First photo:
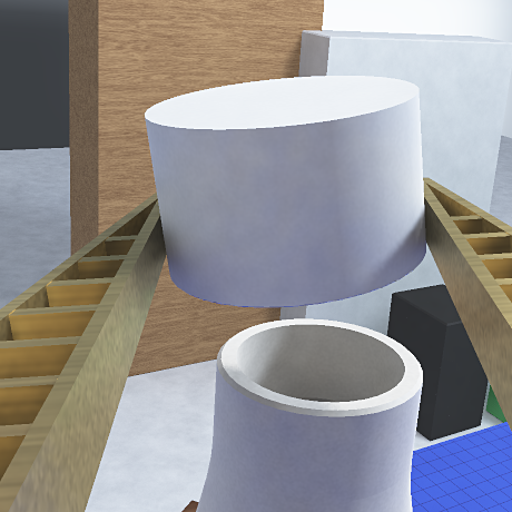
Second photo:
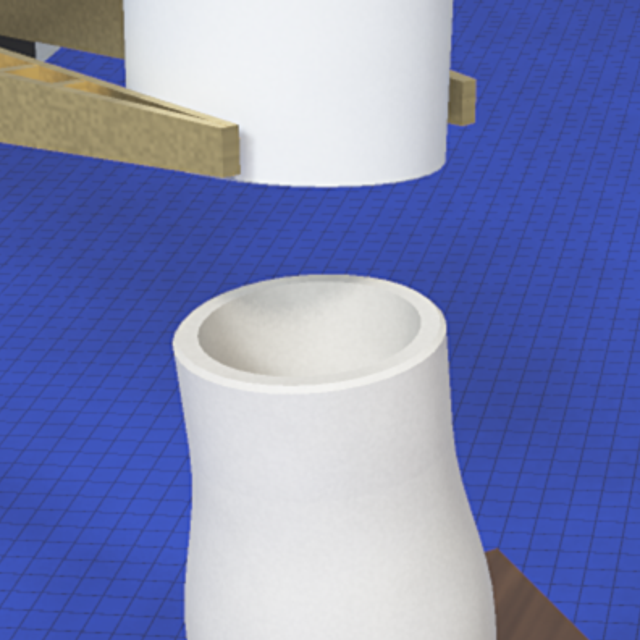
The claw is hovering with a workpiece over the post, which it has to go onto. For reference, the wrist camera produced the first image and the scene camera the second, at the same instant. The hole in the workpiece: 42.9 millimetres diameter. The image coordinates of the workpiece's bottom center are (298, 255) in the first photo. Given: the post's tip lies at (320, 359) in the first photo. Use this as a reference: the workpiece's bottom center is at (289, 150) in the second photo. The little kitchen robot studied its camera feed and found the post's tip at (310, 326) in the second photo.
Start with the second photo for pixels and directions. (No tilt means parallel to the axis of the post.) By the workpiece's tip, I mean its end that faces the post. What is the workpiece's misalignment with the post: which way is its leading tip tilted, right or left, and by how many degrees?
Left, 6.9 degrees
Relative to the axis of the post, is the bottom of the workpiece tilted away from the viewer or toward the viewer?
Toward
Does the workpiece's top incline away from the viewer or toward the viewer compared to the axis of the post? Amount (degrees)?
7.1° away
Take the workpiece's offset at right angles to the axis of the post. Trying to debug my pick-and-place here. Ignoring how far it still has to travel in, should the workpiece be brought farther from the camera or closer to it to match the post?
Closer
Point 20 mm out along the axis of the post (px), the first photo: (329, 266)
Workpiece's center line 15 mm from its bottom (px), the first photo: (290, 176)
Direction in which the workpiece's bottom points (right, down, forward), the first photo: [0.08, 0.94, 0.34]
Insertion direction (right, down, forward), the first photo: [-0.09, 0.94, 0.32]
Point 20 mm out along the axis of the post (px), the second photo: (296, 202)
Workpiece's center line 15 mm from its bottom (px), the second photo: (290, 47)
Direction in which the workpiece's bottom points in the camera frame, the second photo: [-0.09, 0.89, 0.44]
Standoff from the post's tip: 24.5 mm
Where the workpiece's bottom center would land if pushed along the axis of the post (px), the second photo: (305, 300)
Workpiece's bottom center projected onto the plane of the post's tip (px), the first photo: (288, 375)
